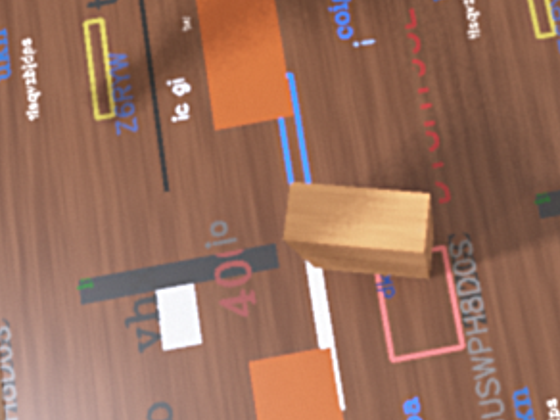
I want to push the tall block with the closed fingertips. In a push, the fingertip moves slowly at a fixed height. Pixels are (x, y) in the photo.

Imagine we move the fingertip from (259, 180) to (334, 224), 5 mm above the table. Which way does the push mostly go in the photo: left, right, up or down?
right

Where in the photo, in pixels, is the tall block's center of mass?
(366, 234)

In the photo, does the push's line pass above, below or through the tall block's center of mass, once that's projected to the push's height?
Through it

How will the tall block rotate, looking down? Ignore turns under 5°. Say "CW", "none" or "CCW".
none
